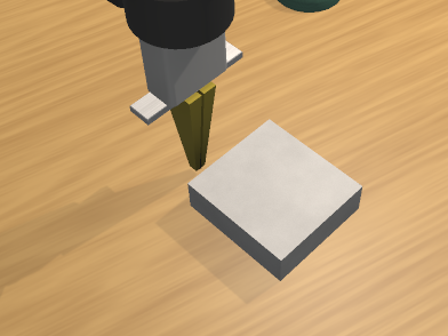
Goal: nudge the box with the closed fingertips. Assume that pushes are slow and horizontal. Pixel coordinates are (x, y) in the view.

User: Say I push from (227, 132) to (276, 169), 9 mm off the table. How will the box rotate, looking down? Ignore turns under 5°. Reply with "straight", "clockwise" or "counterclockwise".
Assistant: clockwise
